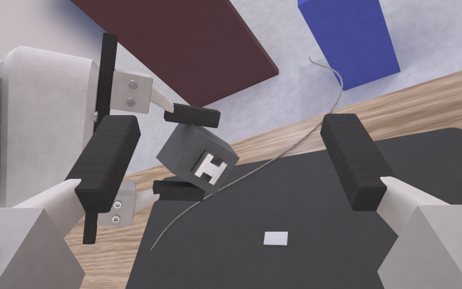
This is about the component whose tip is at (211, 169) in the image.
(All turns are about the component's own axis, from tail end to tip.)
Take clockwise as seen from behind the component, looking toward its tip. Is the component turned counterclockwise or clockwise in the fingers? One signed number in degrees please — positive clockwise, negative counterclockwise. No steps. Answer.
-25
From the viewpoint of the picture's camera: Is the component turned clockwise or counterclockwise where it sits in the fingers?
clockwise
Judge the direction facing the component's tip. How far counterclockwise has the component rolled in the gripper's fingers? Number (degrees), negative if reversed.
-25
